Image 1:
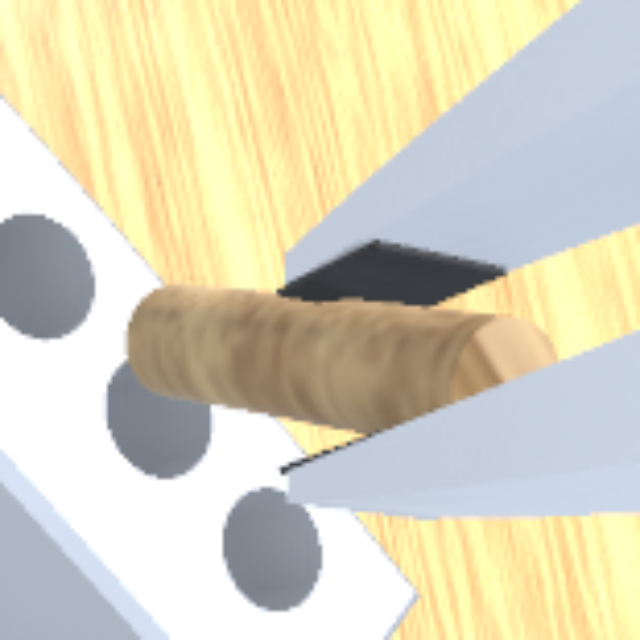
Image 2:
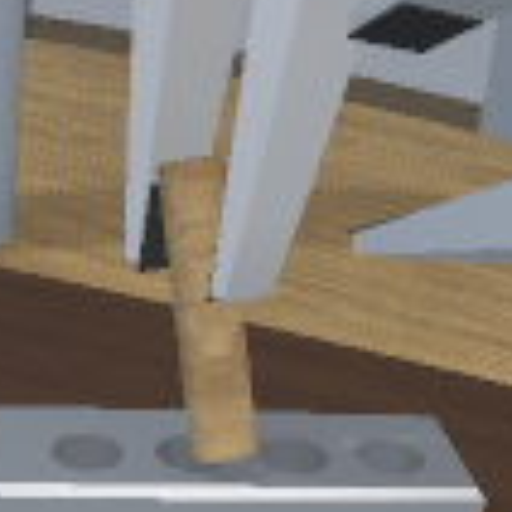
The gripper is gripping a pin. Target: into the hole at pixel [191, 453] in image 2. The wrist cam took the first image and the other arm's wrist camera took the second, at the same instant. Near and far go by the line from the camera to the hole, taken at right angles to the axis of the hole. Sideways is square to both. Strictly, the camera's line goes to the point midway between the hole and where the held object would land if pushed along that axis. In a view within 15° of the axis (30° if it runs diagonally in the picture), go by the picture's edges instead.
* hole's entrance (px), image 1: [159, 415]
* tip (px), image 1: [175, 340]
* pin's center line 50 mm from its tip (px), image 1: [460, 381]
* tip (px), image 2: [224, 451]
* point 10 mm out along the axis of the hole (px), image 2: [196, 409]
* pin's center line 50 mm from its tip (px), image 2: [195, 196]
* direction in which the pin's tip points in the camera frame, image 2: [0.11, 0.96, 0.26]
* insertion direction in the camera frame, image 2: [-0.10, 0.88, 0.47]
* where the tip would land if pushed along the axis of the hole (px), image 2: [222, 468]
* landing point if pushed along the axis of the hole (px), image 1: [156, 348]

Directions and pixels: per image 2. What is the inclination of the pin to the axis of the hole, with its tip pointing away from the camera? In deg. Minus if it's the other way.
-12.2

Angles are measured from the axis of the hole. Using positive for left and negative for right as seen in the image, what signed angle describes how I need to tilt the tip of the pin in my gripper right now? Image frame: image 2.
12.9°

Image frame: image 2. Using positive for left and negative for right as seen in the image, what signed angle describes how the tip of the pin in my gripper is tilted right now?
-12.9°

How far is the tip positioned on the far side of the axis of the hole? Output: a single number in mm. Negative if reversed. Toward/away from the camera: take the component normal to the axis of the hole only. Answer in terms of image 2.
-4.5

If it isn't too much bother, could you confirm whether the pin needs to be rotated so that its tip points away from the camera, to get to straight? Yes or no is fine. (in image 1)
No

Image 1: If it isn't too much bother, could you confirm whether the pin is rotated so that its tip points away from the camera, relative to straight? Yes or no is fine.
Yes
